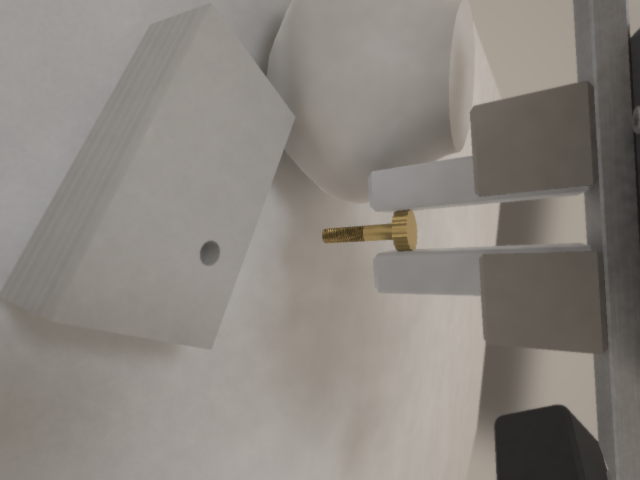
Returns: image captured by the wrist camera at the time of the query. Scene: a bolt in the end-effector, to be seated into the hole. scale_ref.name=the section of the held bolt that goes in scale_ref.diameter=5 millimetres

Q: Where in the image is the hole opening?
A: [210, 253]

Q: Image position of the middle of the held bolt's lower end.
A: [325, 236]

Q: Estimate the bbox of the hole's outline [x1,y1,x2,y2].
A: [199, 240, 219, 266]

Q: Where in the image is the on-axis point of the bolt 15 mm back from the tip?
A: [368, 233]

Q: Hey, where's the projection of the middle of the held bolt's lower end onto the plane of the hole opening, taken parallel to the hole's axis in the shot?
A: [316, 235]

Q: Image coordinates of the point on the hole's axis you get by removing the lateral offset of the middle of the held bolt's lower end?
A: [220, 255]

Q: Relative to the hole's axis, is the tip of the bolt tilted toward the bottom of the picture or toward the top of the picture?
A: down

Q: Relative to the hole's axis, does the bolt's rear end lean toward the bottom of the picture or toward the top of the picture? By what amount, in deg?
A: 9° up

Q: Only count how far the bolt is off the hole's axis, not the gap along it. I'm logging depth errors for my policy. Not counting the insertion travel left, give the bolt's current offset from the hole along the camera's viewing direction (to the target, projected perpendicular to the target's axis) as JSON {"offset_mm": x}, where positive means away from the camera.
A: {"offset_mm": 44}

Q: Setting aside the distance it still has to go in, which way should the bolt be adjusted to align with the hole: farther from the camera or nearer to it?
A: Nearer
